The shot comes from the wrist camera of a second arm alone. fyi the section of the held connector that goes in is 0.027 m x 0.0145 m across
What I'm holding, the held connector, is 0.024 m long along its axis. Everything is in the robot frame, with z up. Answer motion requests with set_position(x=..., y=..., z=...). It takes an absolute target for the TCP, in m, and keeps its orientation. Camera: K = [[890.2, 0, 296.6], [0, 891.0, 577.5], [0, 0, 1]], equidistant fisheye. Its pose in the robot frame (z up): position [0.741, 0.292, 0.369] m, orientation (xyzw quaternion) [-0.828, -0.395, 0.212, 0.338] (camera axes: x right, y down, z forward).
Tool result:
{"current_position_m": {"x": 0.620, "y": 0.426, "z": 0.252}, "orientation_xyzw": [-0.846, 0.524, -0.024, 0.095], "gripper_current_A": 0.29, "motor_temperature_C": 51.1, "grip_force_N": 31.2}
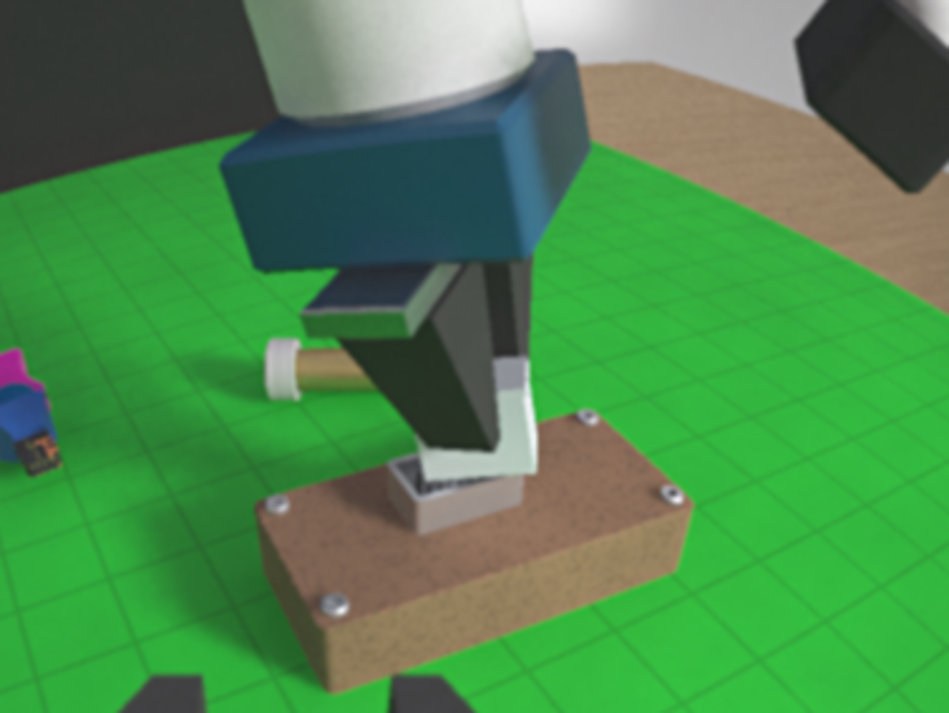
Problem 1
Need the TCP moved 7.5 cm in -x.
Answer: set_position(x=0.545, y=0.426, z=0.252)
